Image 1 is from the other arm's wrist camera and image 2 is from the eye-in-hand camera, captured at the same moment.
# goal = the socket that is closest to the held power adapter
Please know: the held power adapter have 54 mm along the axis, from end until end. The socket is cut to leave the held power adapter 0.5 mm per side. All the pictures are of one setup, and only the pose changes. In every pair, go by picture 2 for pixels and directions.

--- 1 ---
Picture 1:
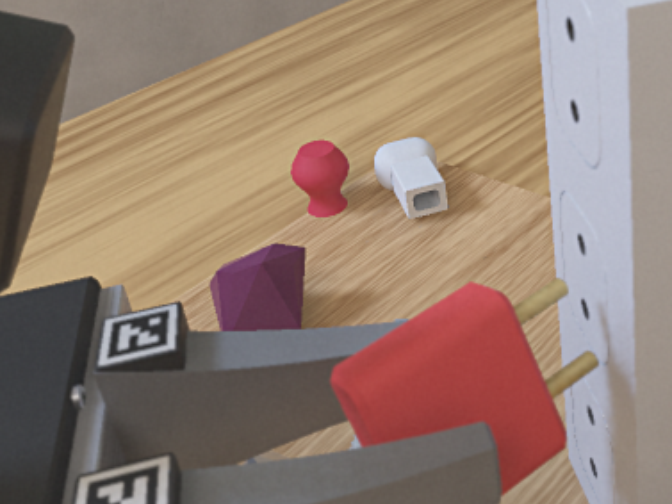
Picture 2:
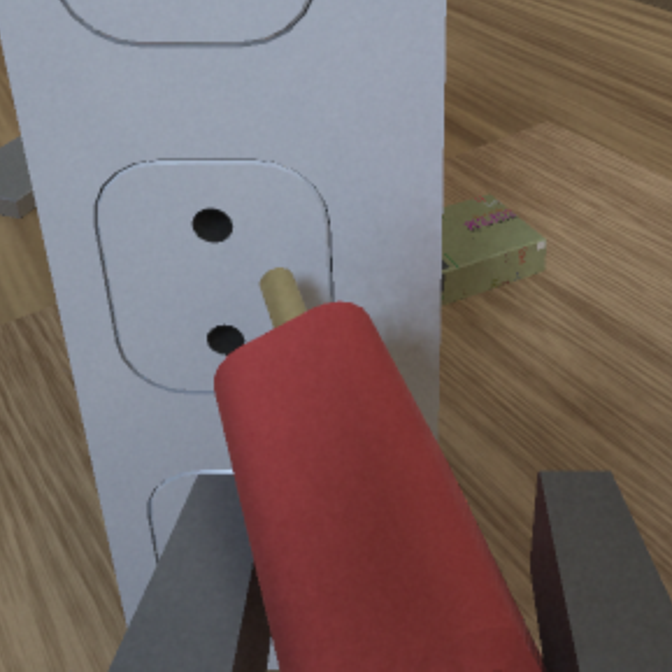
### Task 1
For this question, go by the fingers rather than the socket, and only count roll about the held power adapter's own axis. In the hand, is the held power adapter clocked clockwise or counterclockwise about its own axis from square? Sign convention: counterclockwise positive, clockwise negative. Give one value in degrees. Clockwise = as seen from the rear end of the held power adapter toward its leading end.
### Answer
19

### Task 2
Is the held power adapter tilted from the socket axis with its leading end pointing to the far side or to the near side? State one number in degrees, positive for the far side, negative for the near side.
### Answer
-1
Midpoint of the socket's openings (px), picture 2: x=219, y=284
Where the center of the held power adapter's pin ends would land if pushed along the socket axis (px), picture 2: x=308, y=298

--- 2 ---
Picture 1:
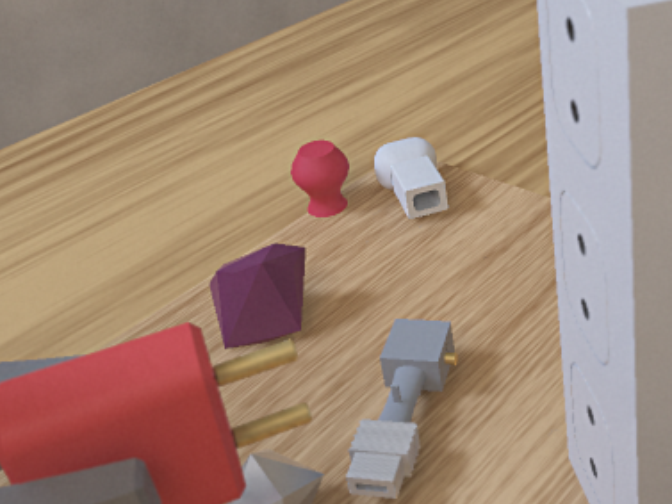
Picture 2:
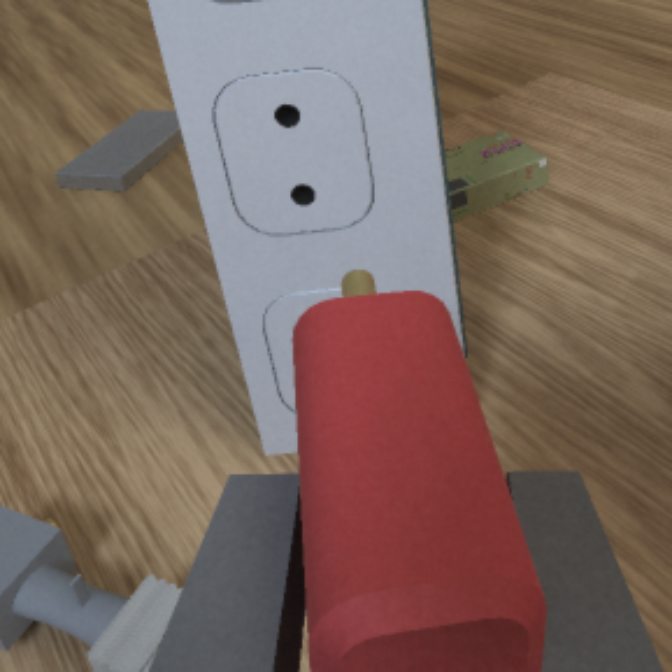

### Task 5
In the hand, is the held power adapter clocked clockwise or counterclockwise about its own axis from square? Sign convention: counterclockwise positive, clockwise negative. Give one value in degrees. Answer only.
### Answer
0

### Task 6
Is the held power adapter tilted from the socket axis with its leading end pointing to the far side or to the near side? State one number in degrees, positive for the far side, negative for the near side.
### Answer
3

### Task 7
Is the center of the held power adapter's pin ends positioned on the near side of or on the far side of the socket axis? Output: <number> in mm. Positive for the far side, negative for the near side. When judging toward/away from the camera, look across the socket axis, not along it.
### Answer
-10
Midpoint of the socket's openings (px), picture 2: x=295, y=156
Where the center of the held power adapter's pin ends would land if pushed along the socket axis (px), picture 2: x=374, y=126

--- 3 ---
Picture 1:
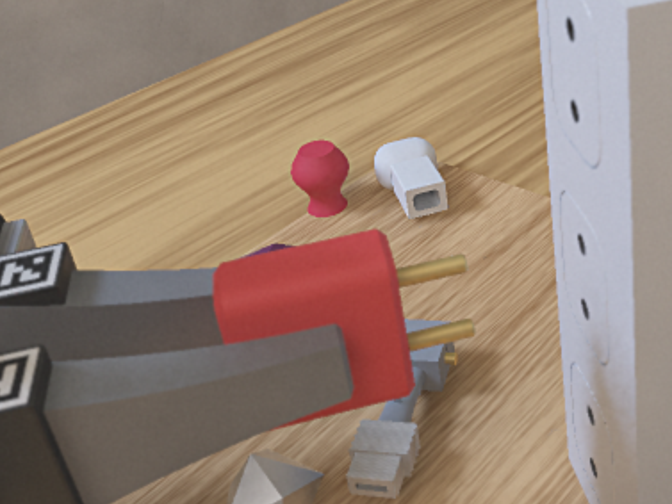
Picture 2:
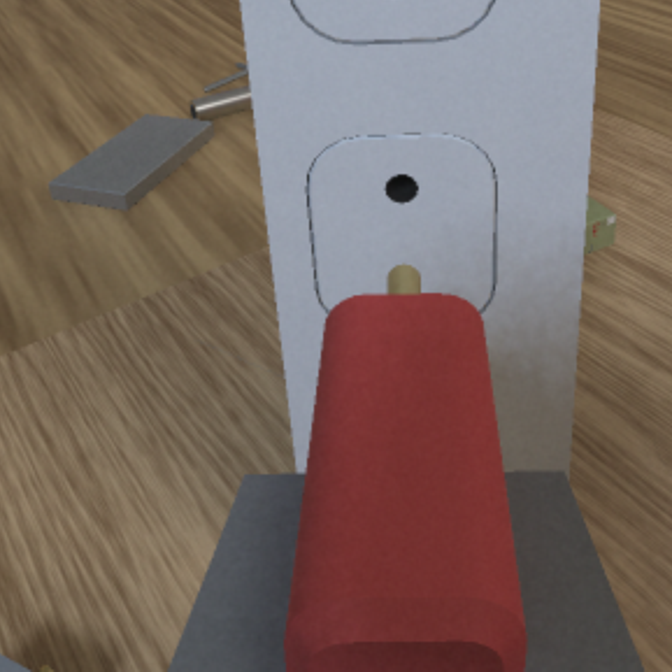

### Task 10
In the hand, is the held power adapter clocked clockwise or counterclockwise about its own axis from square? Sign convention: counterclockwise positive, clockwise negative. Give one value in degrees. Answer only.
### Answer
0

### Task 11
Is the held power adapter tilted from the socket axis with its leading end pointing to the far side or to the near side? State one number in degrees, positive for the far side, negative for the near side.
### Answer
0

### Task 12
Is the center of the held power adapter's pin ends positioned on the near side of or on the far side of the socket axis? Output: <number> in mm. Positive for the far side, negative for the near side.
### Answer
-3
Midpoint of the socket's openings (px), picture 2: x=403, y=238
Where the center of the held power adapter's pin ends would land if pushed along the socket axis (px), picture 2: x=403, y=224

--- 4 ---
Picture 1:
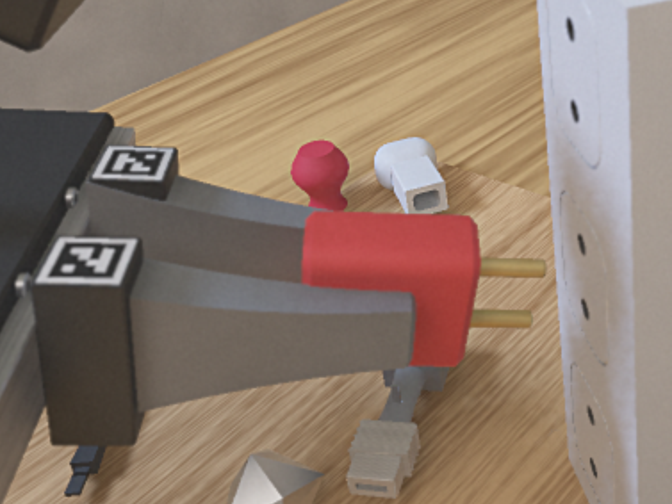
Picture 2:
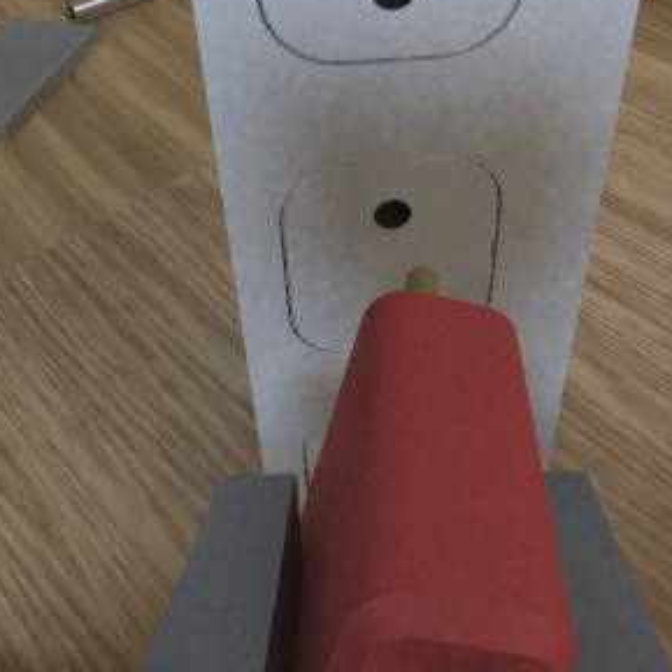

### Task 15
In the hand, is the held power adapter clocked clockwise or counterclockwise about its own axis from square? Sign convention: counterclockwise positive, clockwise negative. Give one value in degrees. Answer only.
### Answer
-15

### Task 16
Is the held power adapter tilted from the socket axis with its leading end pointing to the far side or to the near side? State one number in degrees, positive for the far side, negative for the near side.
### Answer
12

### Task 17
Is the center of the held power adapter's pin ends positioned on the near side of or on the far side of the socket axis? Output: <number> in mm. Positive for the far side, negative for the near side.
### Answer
2
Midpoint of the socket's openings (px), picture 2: x=392, y=263
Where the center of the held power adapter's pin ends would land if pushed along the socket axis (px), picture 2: x=391, y=272
